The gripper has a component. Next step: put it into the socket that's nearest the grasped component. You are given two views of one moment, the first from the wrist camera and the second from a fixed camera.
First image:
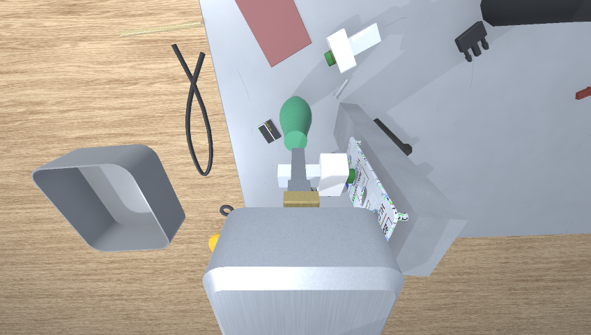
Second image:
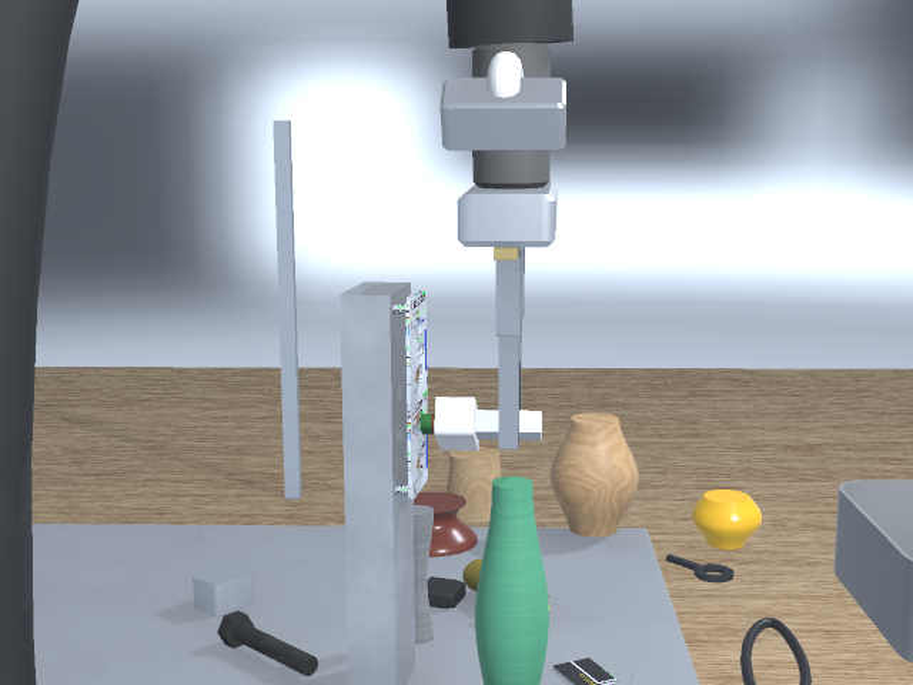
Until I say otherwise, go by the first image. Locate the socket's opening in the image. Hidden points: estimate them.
(355, 177)
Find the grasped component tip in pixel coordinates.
(353, 176)
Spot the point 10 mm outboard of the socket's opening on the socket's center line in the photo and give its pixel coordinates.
(343, 176)
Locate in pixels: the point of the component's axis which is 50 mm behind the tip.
(295, 176)
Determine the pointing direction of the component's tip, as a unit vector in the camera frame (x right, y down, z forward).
[1.00, 0.00, 0.00]
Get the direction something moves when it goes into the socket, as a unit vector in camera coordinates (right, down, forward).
[1.00, 0.08, 0.05]
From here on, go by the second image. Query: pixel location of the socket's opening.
(419, 419)
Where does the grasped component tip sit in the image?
(421, 423)
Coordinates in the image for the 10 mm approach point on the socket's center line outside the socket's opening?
(437, 419)
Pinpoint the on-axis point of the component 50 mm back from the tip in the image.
(513, 425)
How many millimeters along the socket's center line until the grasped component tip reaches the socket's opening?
1.2 mm
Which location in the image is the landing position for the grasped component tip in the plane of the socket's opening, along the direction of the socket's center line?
(419, 423)
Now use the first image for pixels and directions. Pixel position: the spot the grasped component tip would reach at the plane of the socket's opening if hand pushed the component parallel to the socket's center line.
(354, 176)
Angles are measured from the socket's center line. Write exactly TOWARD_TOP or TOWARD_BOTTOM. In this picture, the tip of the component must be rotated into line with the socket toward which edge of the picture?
TOWARD_BOTTOM
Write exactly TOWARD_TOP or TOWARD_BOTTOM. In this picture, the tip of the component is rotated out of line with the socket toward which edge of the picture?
TOWARD_TOP
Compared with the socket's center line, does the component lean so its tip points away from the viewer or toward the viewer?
Toward
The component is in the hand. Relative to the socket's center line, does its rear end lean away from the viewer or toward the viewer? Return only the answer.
Away
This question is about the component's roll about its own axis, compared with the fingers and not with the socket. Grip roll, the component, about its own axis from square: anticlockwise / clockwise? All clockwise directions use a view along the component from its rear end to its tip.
Clockwise
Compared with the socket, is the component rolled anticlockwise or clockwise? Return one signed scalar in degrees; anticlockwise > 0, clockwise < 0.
-27
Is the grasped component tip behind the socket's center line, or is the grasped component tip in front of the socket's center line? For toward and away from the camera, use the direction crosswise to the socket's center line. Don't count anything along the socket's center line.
Behind
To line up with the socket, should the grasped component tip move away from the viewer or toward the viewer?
Toward
